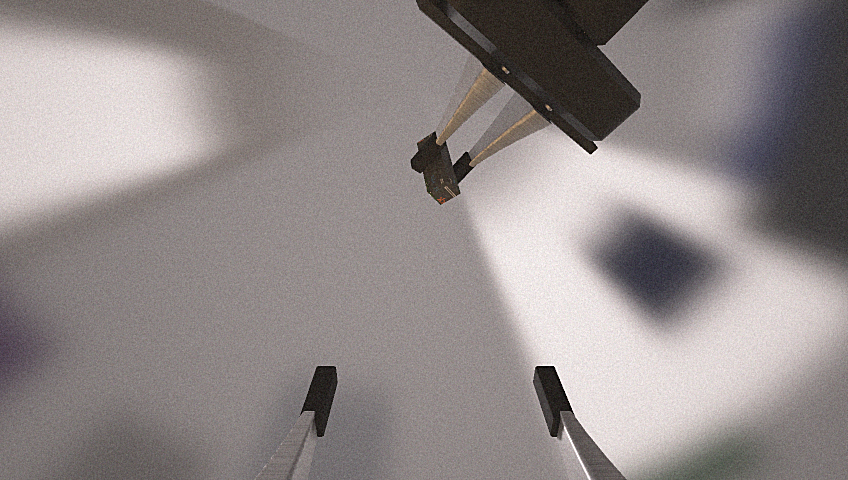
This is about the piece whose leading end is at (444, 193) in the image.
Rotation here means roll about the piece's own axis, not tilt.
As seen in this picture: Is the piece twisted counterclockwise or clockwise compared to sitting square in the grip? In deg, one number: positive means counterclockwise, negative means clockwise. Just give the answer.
-16.6

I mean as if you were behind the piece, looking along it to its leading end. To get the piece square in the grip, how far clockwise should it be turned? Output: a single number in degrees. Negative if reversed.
16.6

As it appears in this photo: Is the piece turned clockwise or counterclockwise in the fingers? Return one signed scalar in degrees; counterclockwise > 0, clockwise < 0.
-16.6

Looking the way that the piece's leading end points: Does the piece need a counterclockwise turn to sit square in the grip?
No
